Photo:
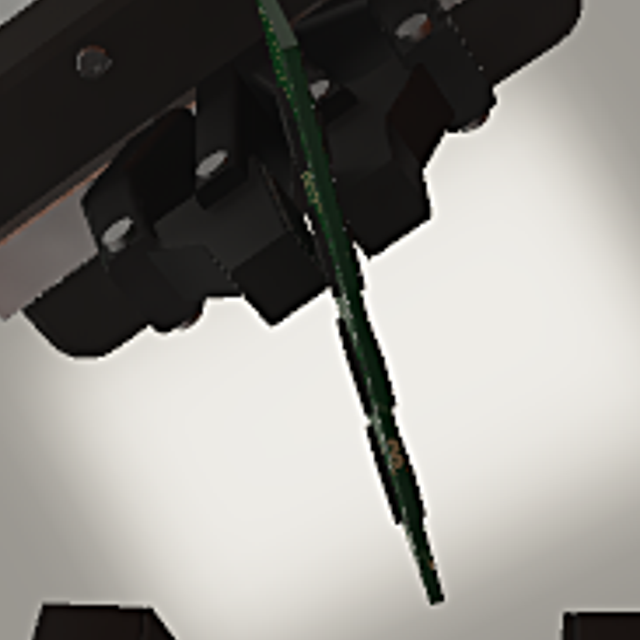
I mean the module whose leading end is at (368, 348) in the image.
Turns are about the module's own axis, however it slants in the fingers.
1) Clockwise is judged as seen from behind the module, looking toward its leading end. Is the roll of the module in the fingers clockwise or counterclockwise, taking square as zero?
counterclockwise
